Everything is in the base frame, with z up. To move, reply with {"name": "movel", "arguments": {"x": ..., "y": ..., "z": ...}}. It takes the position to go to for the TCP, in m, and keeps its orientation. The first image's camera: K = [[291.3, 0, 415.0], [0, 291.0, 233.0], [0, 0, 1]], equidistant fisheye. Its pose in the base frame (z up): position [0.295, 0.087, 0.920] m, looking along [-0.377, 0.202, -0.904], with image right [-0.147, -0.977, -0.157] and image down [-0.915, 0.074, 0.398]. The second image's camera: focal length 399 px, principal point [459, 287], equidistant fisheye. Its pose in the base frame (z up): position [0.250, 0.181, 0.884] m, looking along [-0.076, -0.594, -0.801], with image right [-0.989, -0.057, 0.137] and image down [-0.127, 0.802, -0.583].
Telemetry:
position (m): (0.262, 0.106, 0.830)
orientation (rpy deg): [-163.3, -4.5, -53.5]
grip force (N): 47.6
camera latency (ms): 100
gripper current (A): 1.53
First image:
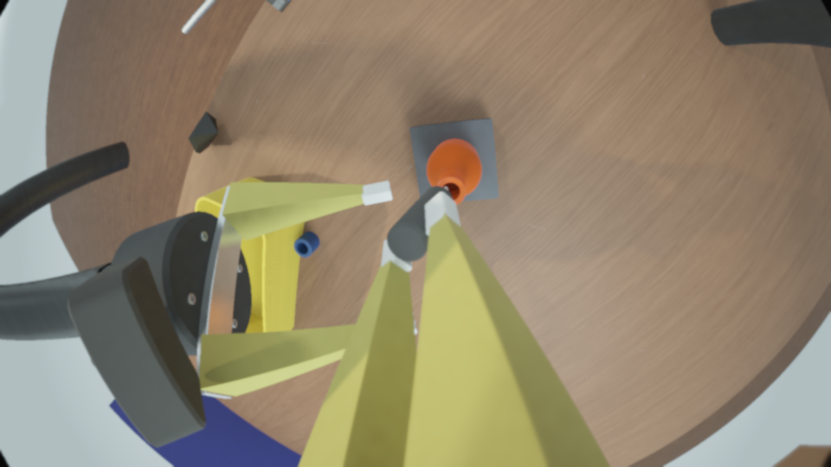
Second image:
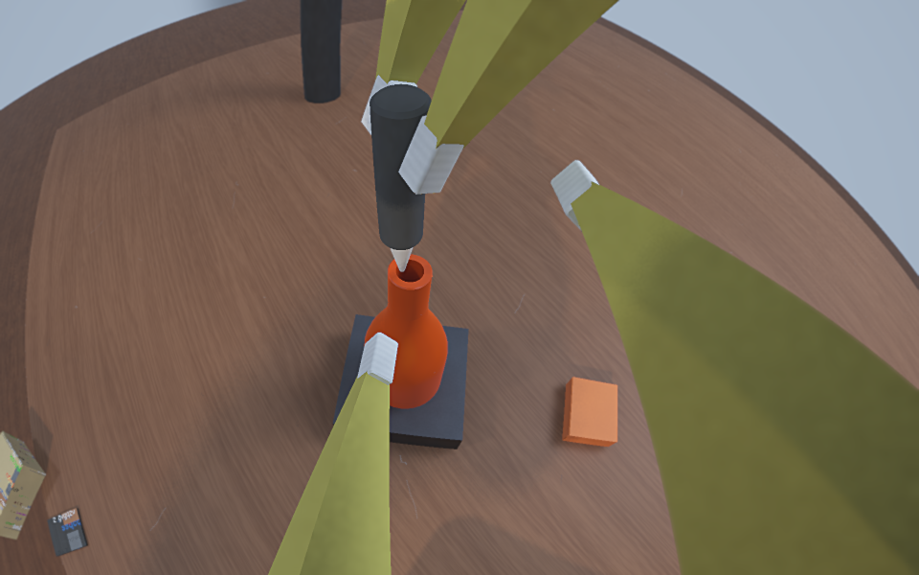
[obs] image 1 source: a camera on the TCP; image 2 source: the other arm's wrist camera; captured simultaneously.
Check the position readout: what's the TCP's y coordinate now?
0.106

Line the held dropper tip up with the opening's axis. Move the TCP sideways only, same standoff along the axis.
{"name": "movel", "arguments": {"x": 0.260, "y": 0.104, "z": 0.830}}

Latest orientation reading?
[-163.3, -4.5, -53.5]

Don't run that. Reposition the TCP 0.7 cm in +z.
{"name": "movel", "arguments": {"x": 0.262, "y": 0.106, "z": 0.837}}
